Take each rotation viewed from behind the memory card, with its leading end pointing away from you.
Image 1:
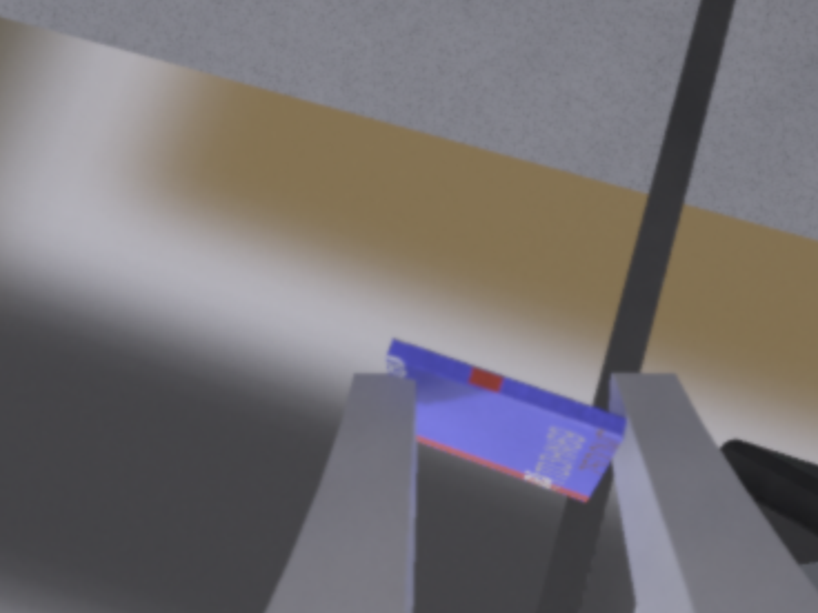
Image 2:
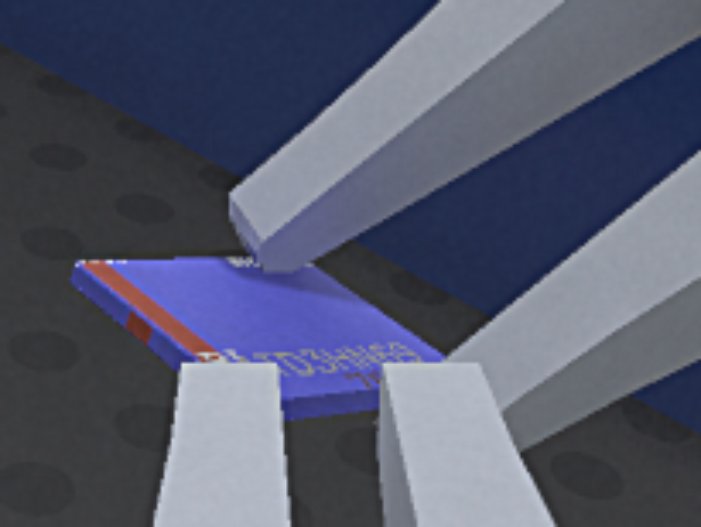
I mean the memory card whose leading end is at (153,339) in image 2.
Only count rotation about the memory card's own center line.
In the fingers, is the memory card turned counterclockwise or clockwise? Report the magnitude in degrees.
19° clockwise

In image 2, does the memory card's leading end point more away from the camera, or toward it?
Toward
